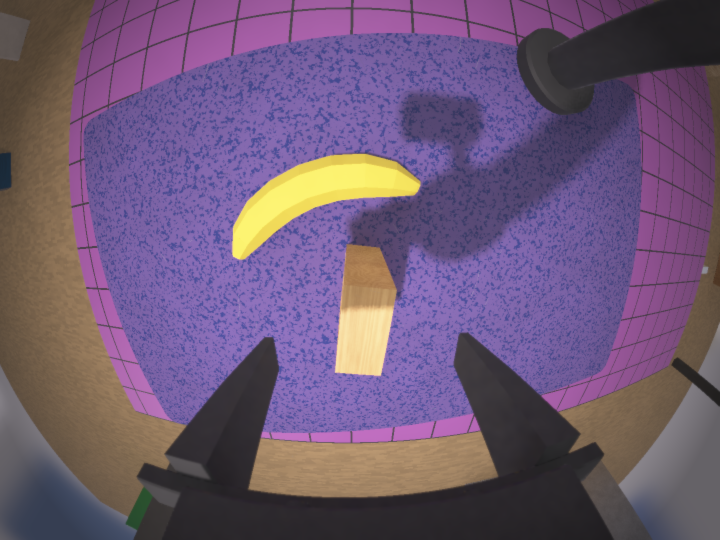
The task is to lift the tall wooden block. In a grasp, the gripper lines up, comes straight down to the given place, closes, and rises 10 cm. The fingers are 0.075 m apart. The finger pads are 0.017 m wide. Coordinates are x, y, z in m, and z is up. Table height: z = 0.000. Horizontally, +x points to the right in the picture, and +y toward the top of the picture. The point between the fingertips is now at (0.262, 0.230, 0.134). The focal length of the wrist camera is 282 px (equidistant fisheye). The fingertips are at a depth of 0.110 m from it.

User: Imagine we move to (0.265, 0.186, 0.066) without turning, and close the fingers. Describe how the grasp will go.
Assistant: It's held firmly, and lifts cleanly.

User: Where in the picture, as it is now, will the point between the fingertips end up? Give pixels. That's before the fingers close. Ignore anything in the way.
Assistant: (364, 349)

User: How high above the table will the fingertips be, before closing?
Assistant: 0.066 m

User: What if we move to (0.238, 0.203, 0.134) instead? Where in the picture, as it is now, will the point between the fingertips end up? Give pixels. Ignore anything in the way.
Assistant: (312, 401)

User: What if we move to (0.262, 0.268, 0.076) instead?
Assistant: (362, 233)

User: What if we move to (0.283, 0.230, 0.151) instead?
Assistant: (426, 378)

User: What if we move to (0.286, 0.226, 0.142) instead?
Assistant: (428, 369)

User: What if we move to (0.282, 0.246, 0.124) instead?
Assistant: (412, 307)

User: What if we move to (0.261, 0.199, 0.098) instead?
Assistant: (361, 362)

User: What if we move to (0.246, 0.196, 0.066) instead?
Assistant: (336, 337)

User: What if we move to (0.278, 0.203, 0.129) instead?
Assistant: (399, 391)
